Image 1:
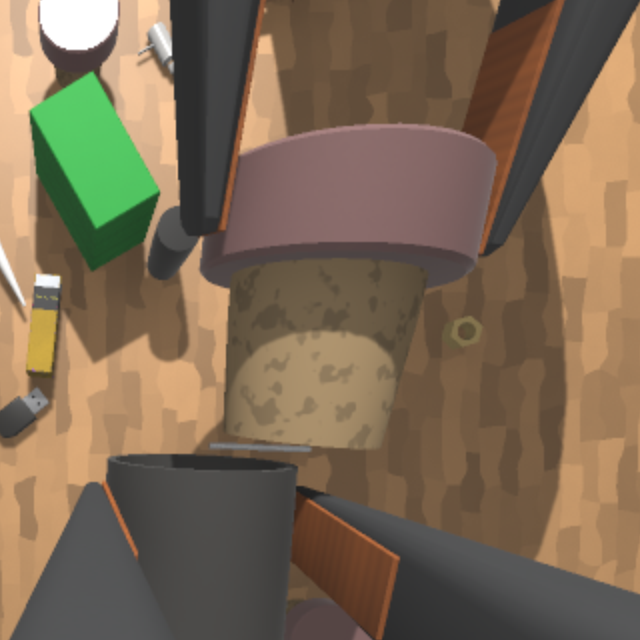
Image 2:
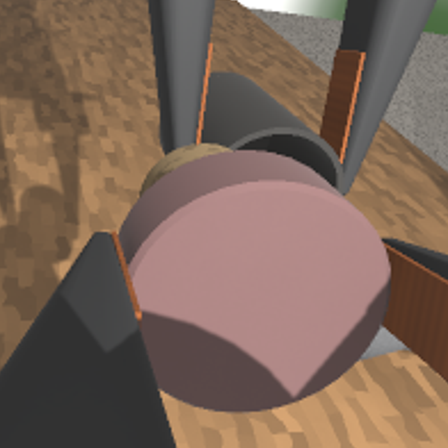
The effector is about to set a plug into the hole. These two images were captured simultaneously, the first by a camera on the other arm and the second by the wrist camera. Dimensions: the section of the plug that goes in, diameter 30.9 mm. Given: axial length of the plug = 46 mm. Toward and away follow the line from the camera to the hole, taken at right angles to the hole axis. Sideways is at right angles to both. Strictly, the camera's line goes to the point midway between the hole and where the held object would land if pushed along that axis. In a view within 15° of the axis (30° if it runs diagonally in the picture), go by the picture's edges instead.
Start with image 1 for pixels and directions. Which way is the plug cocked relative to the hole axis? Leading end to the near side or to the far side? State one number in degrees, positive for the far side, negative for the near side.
1.9
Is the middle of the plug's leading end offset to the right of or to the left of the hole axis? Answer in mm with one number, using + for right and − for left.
17
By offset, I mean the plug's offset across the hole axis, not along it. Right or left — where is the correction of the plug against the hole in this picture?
Left
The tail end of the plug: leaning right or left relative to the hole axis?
right
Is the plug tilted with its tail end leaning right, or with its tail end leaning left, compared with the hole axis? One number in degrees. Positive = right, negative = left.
3.8
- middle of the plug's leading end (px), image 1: (297, 438)
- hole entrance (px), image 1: (198, 461)
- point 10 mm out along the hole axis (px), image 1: (201, 408)
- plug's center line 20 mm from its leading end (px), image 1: (314, 329)
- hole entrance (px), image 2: (270, 197)
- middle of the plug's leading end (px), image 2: (198, 201)
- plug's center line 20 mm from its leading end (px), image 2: (218, 240)
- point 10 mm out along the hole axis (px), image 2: (286, 216)
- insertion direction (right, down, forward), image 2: [-0.06, -0.46, 0.88]
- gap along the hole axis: 5 mm
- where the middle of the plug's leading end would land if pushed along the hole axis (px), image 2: (193, 192)
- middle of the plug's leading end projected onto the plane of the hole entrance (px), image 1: (295, 463)
